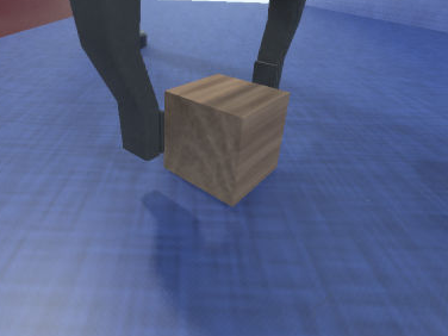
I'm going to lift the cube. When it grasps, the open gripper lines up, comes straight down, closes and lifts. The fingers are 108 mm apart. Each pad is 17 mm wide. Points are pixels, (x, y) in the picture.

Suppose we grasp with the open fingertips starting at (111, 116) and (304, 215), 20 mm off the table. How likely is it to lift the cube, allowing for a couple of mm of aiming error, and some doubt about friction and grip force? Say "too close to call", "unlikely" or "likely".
too close to call
